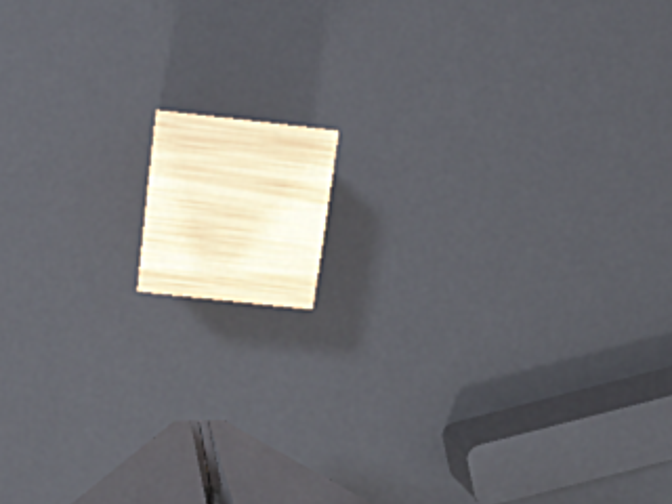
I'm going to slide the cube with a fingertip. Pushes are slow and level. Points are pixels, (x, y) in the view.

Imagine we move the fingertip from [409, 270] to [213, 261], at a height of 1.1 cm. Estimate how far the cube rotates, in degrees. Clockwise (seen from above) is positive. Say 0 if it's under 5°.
45
